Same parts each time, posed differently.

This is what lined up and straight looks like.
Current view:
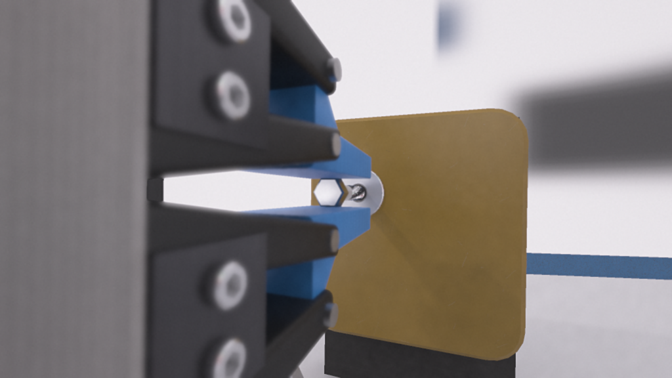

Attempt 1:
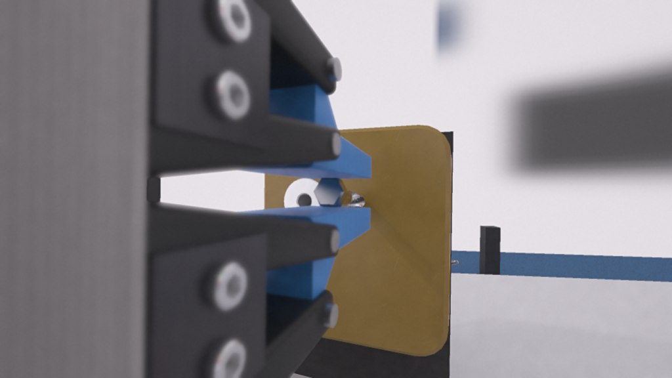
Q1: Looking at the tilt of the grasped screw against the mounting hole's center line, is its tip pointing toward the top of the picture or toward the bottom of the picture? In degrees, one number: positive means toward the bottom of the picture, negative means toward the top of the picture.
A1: 7
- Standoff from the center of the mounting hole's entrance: 1.4 mm

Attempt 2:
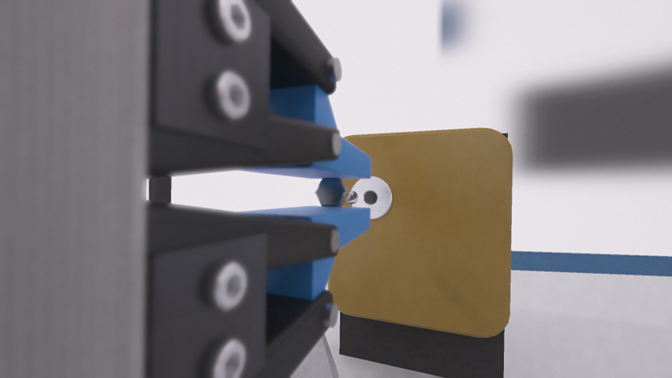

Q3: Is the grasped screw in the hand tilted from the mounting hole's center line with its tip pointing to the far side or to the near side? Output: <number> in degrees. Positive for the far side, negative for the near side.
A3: 7

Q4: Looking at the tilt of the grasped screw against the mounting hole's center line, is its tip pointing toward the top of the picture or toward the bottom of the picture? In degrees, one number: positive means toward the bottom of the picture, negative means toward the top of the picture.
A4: 3
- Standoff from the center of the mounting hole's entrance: 25.5 mm

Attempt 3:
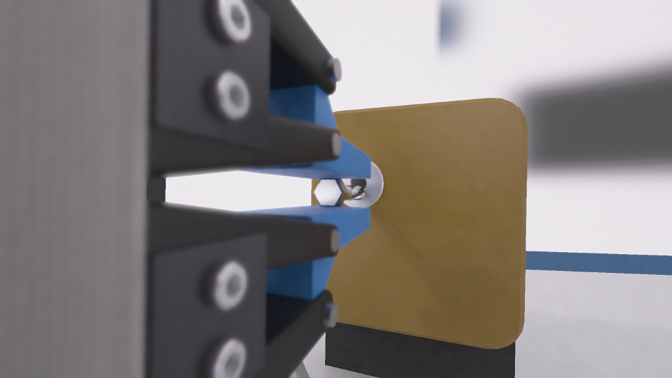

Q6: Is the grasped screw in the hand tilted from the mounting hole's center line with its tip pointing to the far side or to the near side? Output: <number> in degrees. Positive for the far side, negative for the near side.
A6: 0

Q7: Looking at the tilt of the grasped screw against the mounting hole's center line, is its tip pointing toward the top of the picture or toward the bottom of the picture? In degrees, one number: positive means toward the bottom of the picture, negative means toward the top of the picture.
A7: 0
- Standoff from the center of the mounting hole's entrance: 0.7 mm
